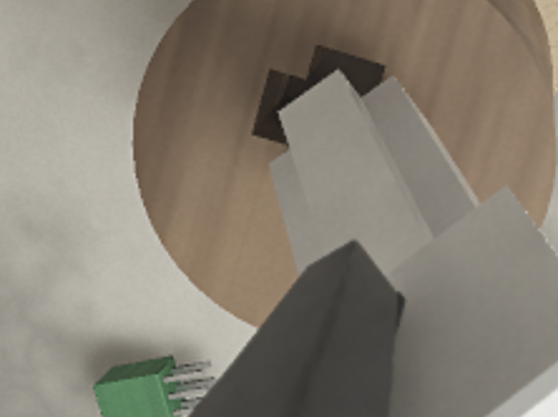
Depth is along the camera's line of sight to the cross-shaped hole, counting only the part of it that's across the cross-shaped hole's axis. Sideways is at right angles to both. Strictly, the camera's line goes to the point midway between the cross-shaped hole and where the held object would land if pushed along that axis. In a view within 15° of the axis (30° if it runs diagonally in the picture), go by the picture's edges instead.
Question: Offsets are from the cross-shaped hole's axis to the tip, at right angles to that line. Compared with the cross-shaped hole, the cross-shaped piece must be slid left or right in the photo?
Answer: Left
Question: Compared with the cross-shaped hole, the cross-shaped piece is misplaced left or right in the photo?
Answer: Right
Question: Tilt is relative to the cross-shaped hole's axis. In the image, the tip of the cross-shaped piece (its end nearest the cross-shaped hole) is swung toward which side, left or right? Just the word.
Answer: left
